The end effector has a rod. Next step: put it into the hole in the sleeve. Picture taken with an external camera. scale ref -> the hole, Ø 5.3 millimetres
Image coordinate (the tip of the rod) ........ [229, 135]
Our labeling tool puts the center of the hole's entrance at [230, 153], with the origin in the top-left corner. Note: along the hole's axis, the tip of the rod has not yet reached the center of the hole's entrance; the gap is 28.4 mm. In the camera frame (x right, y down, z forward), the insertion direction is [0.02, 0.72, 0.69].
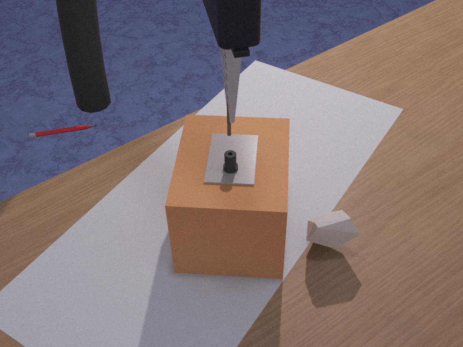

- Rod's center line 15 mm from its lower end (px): [229, 125]
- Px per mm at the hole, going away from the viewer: 0.6
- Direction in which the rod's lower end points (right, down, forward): [0.01, 0.65, 0.76]
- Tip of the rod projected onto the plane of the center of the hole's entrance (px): [229, 153]
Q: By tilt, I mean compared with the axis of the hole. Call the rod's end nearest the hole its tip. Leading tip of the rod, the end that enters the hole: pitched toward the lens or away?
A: Away
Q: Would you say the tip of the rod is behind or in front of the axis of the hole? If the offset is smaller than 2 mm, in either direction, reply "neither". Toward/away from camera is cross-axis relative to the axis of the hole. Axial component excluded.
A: neither
